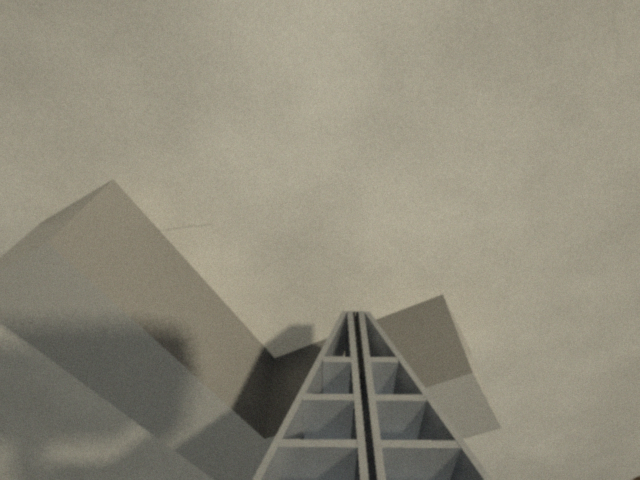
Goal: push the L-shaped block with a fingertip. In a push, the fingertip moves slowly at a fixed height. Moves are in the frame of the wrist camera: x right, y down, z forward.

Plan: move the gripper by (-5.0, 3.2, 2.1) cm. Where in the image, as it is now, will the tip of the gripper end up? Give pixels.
(201, 409)

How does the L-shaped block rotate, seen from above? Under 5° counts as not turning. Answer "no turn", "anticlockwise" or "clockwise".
no turn
